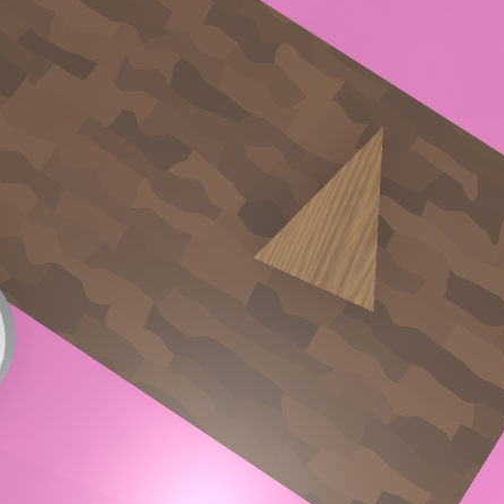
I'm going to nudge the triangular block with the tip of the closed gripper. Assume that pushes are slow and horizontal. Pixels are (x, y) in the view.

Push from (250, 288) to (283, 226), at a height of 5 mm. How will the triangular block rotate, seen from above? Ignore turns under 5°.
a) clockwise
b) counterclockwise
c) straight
a
